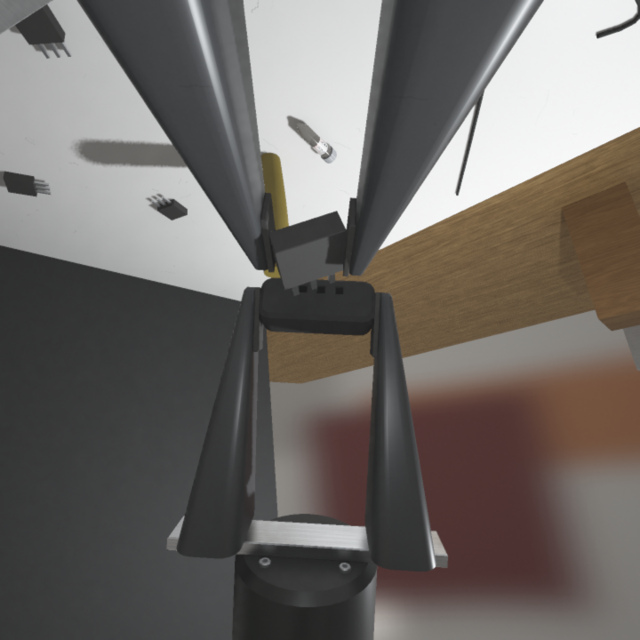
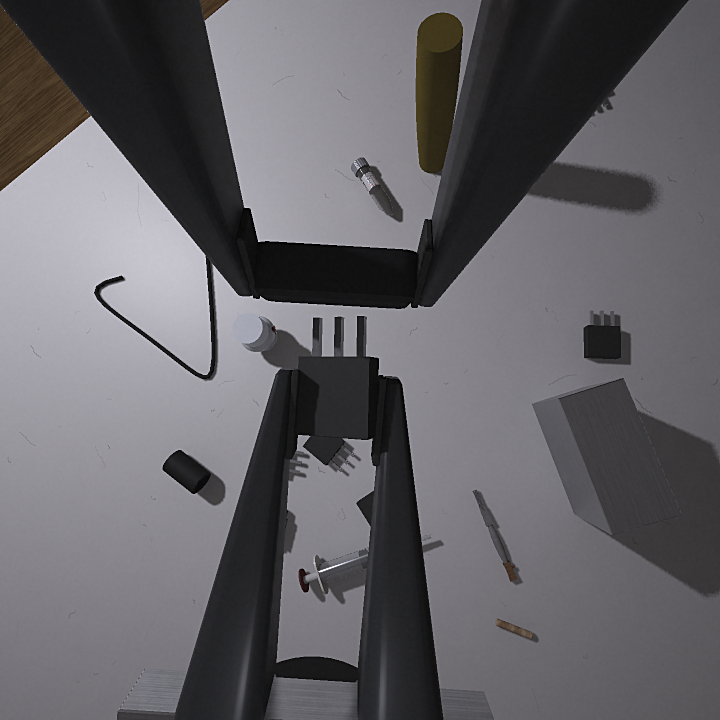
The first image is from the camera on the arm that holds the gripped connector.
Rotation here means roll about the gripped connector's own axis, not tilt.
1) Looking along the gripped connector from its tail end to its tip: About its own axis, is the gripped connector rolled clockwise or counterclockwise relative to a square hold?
Counterclockwise
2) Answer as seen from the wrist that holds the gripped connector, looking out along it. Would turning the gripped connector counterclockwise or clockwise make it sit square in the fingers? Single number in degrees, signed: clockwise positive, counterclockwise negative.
23
